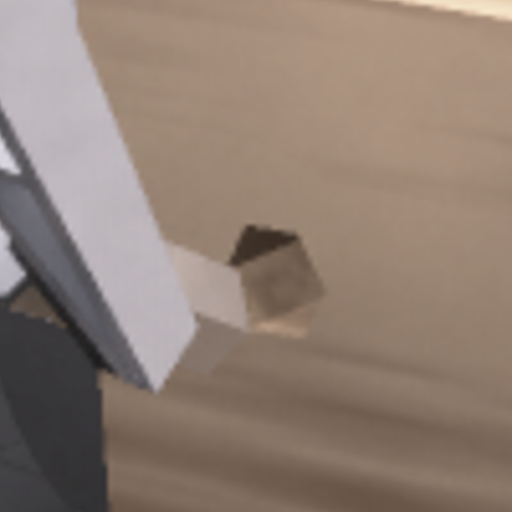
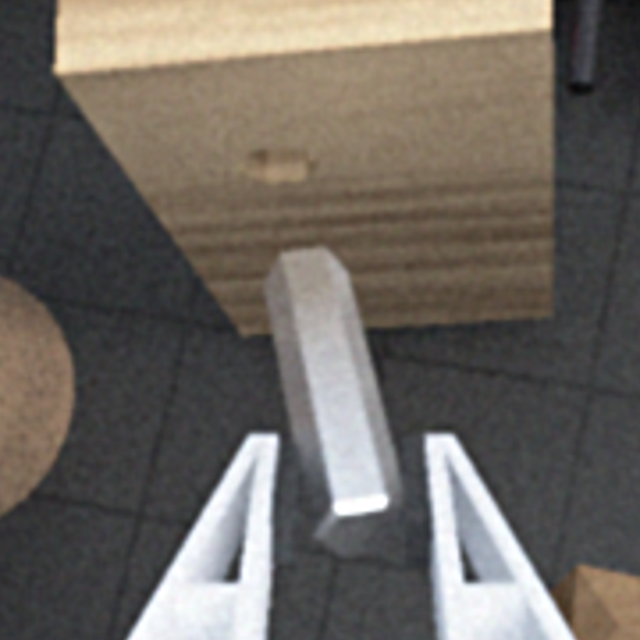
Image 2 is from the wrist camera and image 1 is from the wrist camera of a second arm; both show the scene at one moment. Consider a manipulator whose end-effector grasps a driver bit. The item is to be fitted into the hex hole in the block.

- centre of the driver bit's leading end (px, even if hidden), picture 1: (197, 315)
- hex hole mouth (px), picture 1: (274, 281)
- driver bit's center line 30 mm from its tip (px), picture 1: (33, 252)
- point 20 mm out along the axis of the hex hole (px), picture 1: (115, 349)
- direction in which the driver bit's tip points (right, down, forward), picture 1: [0.17, -0.01, 0.99]
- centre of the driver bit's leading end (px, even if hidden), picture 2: (304, 274)
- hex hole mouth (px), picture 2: (279, 165)
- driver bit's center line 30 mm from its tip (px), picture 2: (351, 478)
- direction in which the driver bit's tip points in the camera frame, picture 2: [-0.17, -0.76, 0.63]
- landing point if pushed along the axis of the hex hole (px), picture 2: (304, 157)
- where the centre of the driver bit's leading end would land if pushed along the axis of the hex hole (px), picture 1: (306, 268)
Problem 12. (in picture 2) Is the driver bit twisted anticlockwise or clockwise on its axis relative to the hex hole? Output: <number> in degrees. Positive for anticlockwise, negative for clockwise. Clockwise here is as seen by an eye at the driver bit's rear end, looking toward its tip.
-8.5
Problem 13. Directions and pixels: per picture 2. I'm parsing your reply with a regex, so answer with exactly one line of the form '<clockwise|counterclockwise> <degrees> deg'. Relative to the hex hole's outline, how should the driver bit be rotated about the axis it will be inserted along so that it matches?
counterclockwise 8.5 deg
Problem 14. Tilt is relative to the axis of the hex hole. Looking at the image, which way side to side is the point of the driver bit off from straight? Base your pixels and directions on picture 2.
Left
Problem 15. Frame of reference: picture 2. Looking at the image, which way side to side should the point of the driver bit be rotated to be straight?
Right
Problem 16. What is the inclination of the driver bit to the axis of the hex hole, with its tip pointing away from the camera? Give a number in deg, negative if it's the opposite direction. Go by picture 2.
+27.6
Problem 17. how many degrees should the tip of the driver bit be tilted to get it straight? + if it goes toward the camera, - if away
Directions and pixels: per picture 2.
+27.6°
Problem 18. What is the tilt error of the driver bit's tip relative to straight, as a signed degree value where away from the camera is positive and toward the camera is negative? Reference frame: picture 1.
+24.3°
